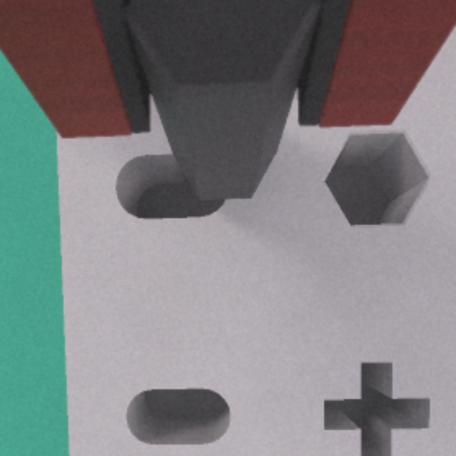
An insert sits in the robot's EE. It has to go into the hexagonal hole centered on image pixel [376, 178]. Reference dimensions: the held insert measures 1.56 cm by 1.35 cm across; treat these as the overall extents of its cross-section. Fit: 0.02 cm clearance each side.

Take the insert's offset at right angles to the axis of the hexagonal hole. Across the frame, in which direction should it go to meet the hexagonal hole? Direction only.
right
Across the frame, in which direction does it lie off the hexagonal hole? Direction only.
left
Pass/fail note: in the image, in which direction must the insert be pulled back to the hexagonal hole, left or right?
Right
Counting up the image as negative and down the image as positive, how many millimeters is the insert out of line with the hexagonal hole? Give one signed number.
-3.2 mm
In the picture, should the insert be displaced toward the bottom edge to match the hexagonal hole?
Yes
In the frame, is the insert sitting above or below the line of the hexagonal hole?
Above
